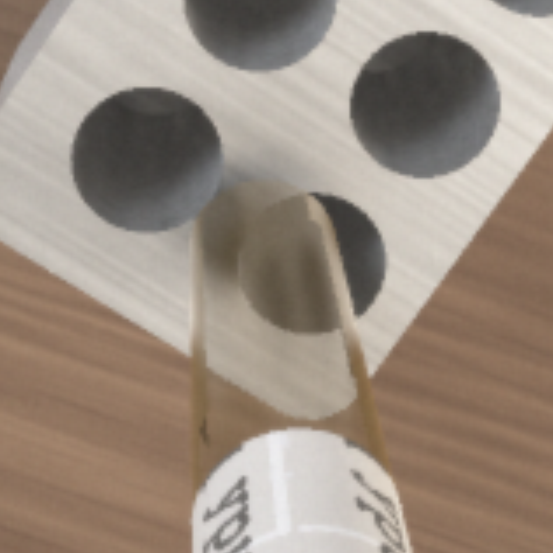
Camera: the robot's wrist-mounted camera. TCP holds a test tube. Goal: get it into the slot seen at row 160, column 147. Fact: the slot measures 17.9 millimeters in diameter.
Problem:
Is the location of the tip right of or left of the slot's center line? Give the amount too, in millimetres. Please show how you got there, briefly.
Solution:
Tip at (262, 245), slot at (147, 160)
Gap along the axis ≈ 2.8 mm
Pushed straight in, it lands at (261, 237)
Its miss has a component of 111.6 px right
Scale that way ≈ 8.47 px/mm
Offset = 111.6 / 8.47 = 13.2 mm
=> right, 13.2 mm
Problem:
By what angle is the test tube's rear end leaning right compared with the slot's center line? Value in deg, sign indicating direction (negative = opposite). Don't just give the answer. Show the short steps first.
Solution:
Tip at (262, 245)
50 mm back along its center line: (291, 479)
If it were straight, that would be at (287, 451)
The difference has a component of 2.8 px right
At about 11.51 px/mm, that's 2.8 / 11.51 = 0.2 mm
Its rear end leans asin(0.2 / 50) = 0° that way
=> 0
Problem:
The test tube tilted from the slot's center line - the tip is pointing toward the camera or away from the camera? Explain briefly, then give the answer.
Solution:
If it were straight, the test tube would be seen about 21° from end-on
It's seen about 24° from end-on
Its rear end leans 24 - 21 = 3° away from the camera, so its tip points toward the camera
=> toward
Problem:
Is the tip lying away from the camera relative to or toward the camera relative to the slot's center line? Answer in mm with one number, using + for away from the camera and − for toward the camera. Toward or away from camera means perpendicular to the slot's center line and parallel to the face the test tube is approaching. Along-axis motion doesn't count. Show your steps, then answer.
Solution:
Tip at (262, 245), slot at (147, 160)
Gap along the axis ≈ 2.8 mm
Pushed straight in, it lands at (261, 237)
Its miss has a component of 80.7 px away from the camera
Scale that way ≈ 8.08 px/mm
Offset = 80.7 / 8.08 = 10.0 mm
=> +10.0
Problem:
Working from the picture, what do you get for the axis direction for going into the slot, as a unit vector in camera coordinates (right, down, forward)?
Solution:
[-0.06, -0.19, 0.98]
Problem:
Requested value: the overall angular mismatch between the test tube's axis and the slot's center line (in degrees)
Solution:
3°
